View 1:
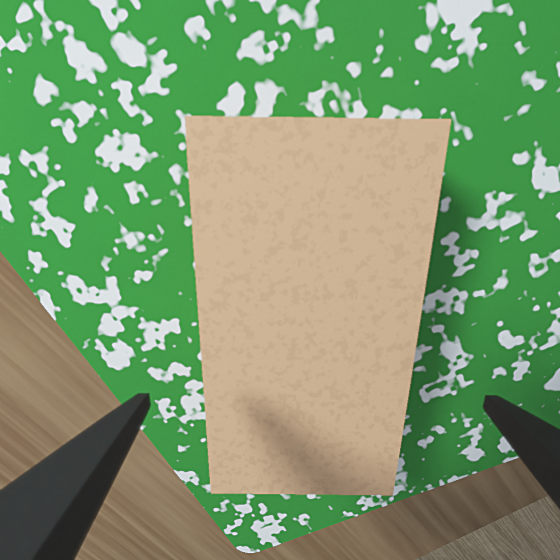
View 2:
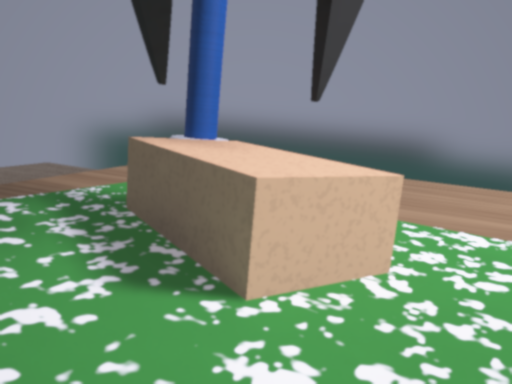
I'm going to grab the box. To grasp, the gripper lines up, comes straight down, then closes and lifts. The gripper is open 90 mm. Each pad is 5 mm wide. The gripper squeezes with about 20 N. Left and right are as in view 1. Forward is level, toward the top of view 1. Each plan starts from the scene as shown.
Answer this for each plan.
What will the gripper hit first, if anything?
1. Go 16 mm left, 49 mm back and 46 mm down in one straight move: The box
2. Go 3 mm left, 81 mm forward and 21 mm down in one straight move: Nothing
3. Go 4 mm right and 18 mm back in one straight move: Nothing
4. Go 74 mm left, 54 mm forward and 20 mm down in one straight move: Nothing
